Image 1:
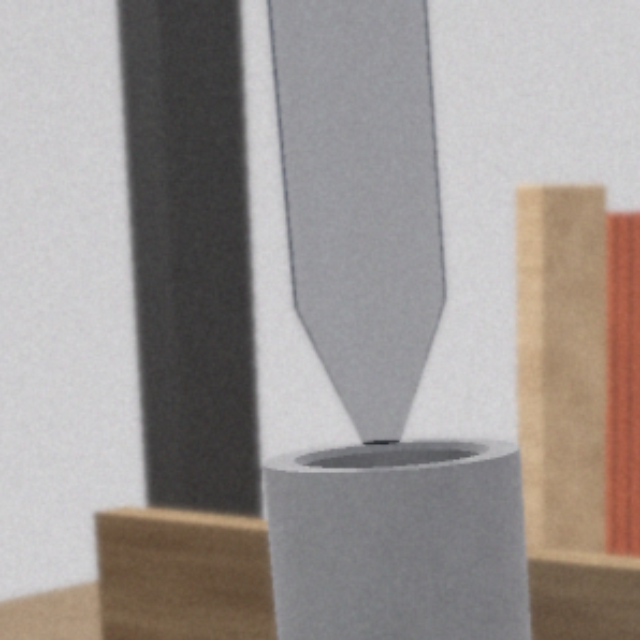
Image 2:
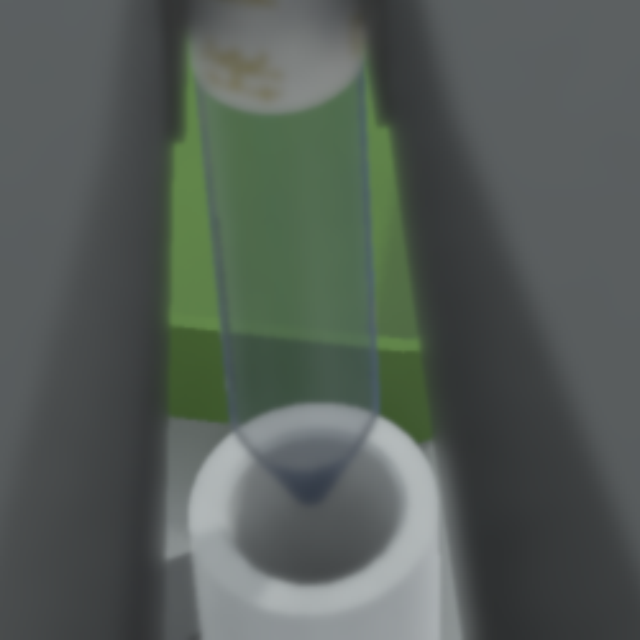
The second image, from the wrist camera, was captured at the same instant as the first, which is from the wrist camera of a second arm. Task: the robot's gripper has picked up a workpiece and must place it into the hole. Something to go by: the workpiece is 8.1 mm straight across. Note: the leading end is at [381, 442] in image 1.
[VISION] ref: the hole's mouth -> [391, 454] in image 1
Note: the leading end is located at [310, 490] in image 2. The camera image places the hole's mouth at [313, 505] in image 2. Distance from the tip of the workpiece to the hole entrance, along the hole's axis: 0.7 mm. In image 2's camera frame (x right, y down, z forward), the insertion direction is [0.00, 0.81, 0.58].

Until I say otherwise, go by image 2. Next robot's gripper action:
It's lined up and straight, so guide it straight in.
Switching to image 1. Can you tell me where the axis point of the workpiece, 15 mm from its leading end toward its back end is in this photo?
[358, 151]
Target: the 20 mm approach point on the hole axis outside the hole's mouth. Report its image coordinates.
[362, 61]
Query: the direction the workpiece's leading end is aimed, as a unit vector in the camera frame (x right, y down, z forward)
[0.06, 0.96, 0.28]
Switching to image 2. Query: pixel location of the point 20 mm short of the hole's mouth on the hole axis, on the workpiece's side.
[298, 264]
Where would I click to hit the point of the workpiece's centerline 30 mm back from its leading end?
[282, 109]
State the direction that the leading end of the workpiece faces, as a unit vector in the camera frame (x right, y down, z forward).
[0.00, 0.81, 0.59]
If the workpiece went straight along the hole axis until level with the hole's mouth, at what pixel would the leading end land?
[311, 497]
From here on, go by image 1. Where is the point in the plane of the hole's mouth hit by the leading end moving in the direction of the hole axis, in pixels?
[382, 454]
